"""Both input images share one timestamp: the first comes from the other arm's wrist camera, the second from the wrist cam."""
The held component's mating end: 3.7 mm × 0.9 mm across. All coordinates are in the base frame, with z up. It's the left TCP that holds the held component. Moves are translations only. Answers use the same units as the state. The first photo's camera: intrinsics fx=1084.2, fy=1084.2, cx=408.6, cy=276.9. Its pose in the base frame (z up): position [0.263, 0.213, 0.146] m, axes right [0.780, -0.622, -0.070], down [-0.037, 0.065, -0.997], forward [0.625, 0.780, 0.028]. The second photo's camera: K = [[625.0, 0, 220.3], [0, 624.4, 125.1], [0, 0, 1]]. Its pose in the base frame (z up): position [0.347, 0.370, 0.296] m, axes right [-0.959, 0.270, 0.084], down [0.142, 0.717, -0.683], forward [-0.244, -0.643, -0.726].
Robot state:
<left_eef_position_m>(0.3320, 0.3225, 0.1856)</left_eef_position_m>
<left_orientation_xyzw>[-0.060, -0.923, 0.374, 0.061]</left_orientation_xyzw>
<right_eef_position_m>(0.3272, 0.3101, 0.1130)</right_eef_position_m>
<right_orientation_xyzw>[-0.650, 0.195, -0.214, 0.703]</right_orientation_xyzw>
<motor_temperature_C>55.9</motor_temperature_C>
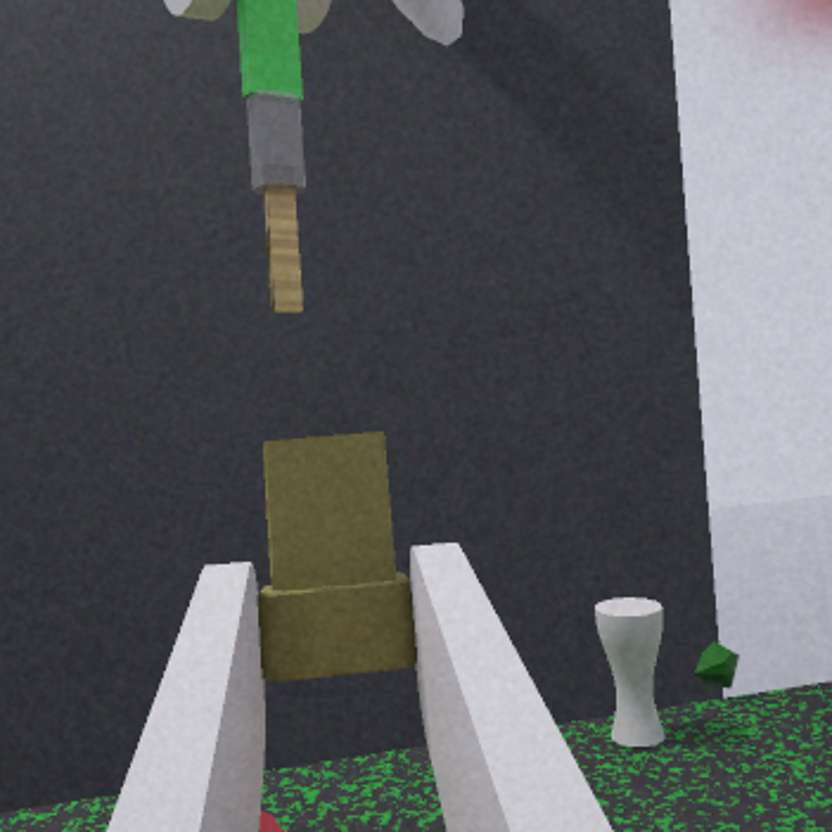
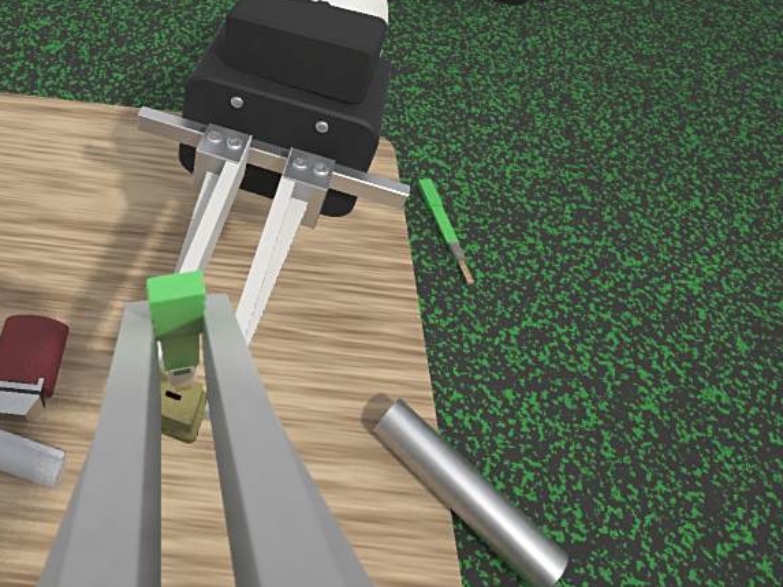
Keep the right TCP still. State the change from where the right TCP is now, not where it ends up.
(0.0000, 0.0000, 0.0000)
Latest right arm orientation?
[-0.650, 0.195, -0.214, 0.703]
